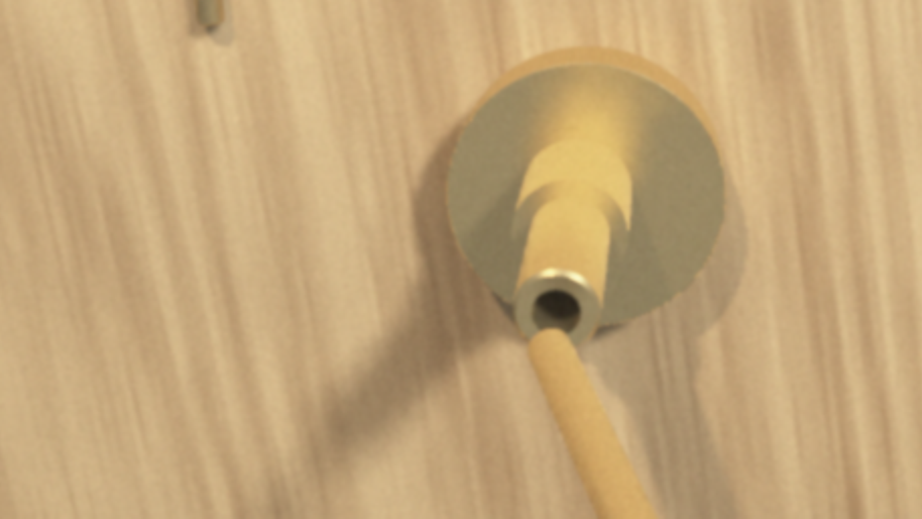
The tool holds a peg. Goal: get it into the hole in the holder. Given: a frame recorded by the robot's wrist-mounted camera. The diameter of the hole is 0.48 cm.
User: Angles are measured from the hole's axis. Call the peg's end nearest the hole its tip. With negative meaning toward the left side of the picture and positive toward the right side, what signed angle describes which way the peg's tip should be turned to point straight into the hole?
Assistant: +17°

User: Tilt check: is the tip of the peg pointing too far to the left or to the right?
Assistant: left

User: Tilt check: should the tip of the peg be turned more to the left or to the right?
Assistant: right
